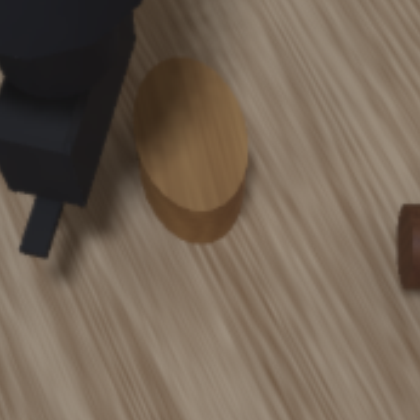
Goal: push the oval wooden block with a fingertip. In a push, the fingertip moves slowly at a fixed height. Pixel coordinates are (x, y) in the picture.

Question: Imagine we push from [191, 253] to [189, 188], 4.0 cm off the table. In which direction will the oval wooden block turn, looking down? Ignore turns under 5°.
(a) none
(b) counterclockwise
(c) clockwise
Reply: a
